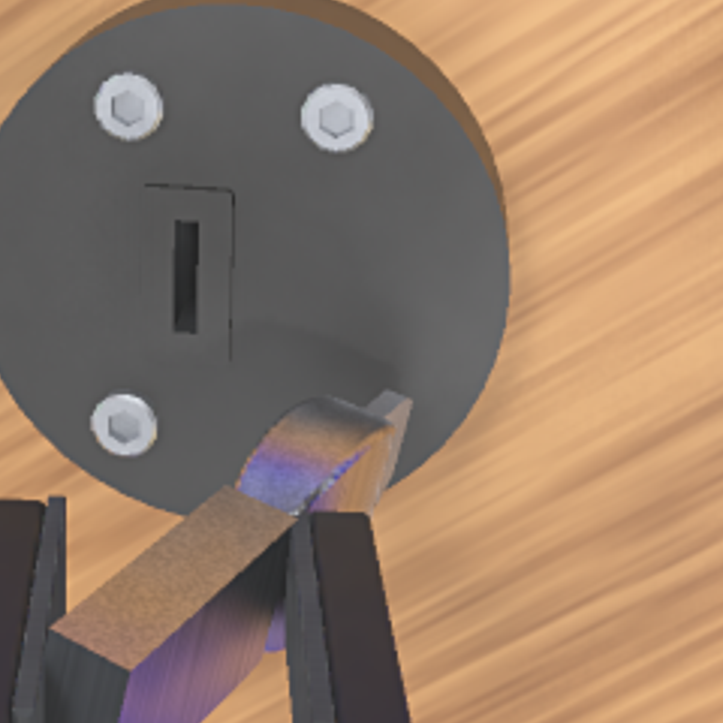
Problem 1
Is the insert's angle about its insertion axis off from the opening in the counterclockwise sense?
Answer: No.

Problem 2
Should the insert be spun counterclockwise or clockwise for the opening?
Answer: Counterclockwise

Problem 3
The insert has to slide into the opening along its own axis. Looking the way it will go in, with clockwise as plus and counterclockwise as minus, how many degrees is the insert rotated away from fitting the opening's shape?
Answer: +12°

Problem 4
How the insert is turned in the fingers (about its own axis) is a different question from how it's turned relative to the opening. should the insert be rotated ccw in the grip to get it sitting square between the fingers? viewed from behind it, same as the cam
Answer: yes

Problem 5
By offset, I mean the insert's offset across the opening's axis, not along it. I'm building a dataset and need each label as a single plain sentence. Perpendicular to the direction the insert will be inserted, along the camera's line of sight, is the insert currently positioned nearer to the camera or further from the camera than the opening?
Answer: It is positioned further from the camera.

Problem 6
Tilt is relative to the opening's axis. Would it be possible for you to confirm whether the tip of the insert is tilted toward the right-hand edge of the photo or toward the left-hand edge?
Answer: It is tilted toward the right-hand edge.

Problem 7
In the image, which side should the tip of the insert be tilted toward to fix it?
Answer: Left

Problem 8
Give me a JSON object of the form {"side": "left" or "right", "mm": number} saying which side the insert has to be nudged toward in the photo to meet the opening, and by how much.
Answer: {"side": "left", "mm": 23.3}
